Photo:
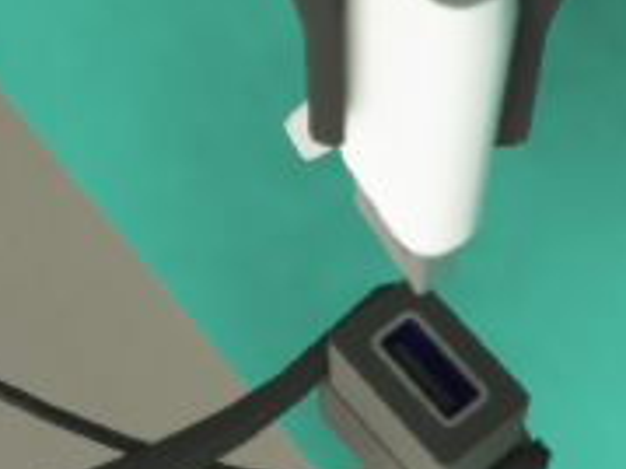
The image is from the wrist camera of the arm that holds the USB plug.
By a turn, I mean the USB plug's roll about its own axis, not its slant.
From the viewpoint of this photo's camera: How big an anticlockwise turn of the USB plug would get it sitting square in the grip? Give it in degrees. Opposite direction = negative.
-32
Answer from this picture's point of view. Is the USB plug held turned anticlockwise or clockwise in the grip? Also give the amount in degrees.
32° anticlockwise
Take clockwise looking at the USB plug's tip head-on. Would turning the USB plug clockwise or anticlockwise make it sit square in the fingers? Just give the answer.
anticlockwise
